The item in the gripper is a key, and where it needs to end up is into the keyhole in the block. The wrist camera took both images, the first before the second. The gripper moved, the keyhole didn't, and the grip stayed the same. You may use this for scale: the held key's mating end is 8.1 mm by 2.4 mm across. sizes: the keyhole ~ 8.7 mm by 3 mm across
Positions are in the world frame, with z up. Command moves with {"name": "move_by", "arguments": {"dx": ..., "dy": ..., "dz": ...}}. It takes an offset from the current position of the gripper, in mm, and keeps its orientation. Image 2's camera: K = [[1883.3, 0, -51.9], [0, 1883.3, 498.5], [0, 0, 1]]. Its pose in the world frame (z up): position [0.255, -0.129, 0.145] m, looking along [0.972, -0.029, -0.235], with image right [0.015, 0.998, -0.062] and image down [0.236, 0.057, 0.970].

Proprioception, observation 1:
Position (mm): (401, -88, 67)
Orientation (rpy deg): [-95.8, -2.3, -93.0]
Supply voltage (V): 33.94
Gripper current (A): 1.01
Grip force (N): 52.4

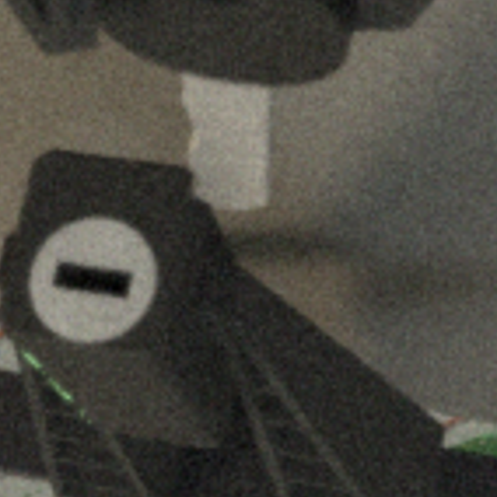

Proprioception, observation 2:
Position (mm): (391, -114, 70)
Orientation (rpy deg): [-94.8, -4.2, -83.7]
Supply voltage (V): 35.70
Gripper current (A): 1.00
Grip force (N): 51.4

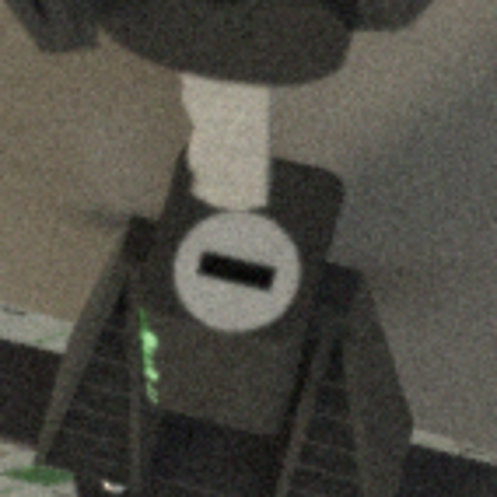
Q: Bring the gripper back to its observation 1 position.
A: {"name": "move_by", "arguments": {"dx": 10, "dy": 26, "dz": -3}}

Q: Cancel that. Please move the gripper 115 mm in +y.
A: {"name": "move_by", "arguments": {"dx": 0, "dy": 115, "dz": 0}}

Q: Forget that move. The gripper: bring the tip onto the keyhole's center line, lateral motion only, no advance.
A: {"name": "move_by", "arguments": {"dx": 0, "dy": 2, "dz": 0}}
